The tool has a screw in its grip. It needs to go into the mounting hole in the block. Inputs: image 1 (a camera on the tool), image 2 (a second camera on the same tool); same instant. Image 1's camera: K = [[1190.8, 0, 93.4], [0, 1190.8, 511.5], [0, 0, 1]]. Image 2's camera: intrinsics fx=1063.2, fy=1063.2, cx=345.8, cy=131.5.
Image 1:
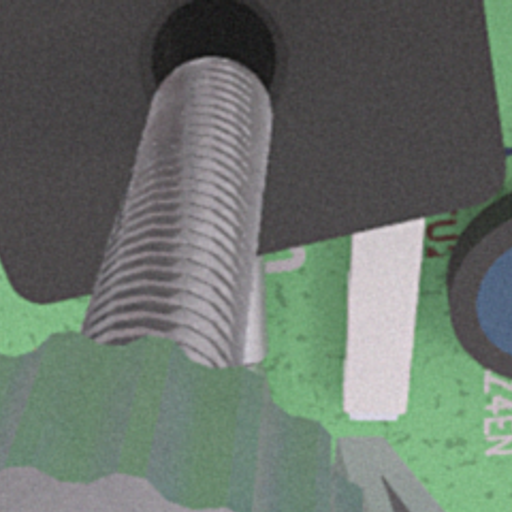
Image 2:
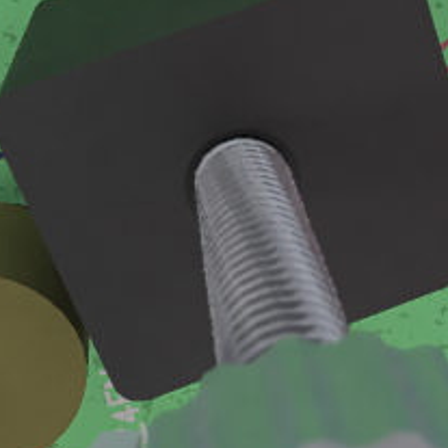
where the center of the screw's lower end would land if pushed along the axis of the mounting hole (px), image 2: (238, 165)
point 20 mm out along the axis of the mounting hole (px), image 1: (201, 113)
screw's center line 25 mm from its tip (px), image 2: (255, 232)
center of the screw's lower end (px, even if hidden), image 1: (211, 115)
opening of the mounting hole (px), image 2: (243, 184)
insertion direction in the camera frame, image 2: [-0.18, -0.32, 0.93]
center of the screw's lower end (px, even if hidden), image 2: (242, 182)
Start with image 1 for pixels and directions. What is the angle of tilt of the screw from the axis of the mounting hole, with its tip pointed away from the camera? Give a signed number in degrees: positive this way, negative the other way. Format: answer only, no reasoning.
0
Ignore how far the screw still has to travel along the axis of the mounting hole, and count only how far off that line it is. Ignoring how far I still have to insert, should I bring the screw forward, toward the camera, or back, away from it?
I should bring it forward.
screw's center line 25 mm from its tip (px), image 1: (197, 183)
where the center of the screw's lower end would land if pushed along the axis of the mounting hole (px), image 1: (217, 92)
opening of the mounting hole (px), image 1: (212, 66)
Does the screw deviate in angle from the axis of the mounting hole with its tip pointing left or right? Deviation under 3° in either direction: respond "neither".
neither
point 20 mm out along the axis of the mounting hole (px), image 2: (252, 221)
